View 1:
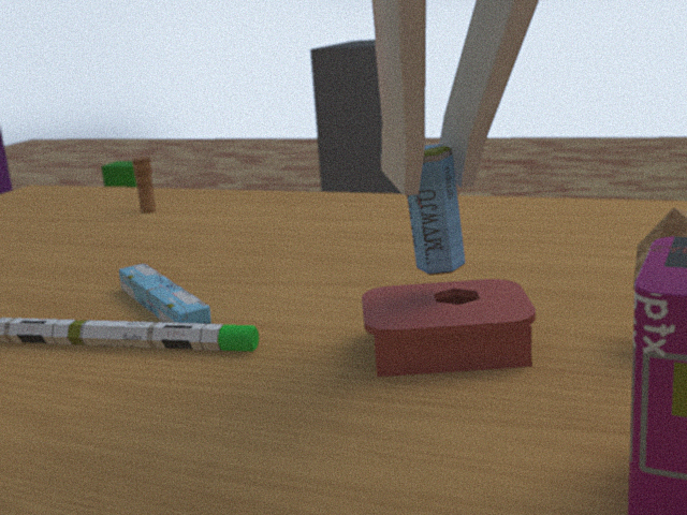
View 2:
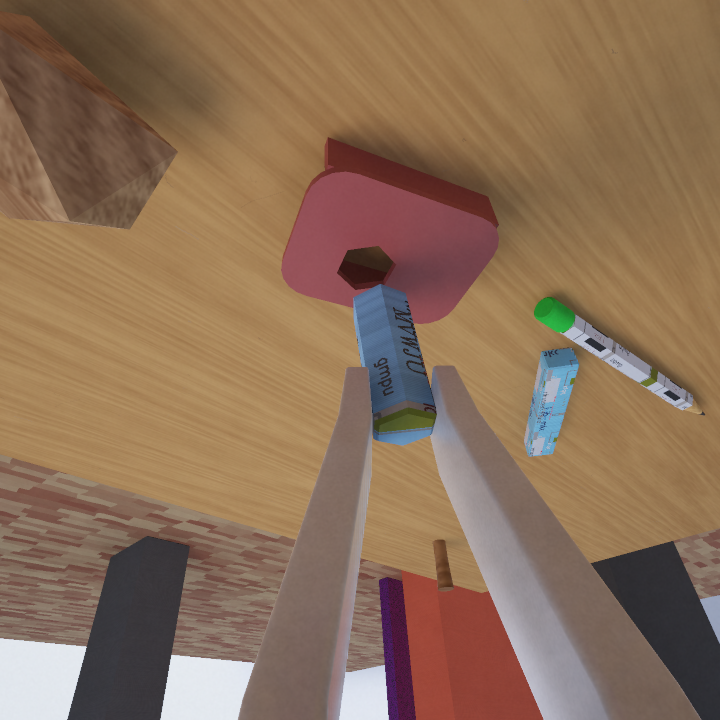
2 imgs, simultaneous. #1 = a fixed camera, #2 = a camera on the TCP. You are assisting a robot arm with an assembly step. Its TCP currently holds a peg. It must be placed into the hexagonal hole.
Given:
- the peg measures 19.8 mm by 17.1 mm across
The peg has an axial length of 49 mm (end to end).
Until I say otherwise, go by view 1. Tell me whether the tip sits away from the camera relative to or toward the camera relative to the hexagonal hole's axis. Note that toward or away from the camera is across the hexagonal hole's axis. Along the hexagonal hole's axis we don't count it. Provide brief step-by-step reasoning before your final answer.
View 1: tip at (441, 268), hexagonal hole at (456, 296)
View 2: tip at (378, 303), hexagonal hole at (366, 268)
Let g be the gap along the axis, d the offset away from view 1's camera, and s the offset to the right in view 1
s ≈ -5.8 mm
In view 1 it looks 11.6 mm out along the axis: 0.94 g + 0.34 d = 11.6
In view 2 it looks 3.0 mm across the axis (right is positive): -0.55 d - 0.84 s = 3.0
Solving: g = 11.1 mm, d = 3.4 mm
Answer: away

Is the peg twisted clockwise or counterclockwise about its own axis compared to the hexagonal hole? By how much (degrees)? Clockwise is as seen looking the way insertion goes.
22° counterclockwise

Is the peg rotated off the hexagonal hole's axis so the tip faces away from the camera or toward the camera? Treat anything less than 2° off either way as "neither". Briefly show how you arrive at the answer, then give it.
If it were straight, the peg would be seen about 72° from end-on
It's seen about 71° from end-on
Its rear end leans 72 - 71 = 1° toward the camera, so its tip points away from the camera
Answer: neither

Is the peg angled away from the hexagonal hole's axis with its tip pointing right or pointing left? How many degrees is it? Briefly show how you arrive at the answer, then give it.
Tip at (441, 268)
30 mm back along its center line: (432, 196)
If it were straight, that would be at (438, 196)
The difference has a component of 6.2 px left
At about 2.55 px/mm, that's 6.2 / 2.55 = 2.4 mm
Its rear end leans asin(2.4 / 30) = 5° that way, so its tip points right
Answer: 5° right

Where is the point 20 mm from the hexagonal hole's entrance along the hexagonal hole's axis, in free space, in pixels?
(455, 249)

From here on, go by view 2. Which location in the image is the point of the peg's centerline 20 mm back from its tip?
(388, 348)

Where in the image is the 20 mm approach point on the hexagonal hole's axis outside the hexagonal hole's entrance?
(370, 310)

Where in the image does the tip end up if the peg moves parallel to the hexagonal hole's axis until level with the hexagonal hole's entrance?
(376, 281)

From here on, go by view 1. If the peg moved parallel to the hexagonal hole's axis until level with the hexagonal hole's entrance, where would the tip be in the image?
(442, 294)

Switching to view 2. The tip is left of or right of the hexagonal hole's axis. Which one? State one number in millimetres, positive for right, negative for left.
+3.0

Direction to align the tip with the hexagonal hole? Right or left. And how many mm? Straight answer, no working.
3.0 mm left
